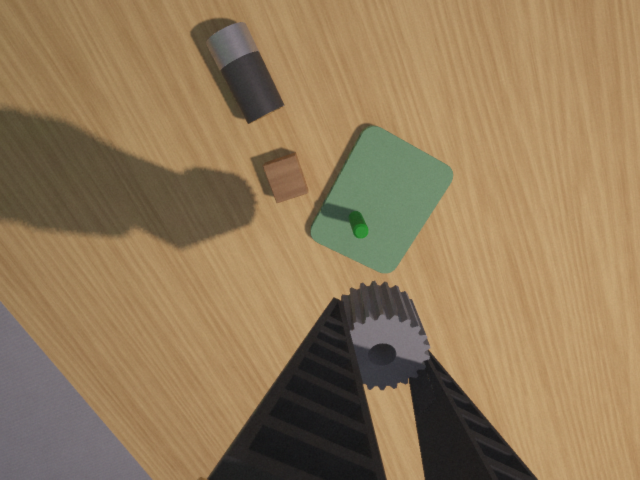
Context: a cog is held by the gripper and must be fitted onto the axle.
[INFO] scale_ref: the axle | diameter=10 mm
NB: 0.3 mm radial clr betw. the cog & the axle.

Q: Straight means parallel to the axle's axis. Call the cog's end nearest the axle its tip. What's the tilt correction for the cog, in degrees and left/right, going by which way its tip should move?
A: 3° left

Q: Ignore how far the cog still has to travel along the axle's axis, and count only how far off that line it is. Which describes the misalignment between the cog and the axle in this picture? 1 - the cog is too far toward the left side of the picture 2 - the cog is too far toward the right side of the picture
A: 1

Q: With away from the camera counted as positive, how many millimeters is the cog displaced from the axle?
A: 8.7 mm
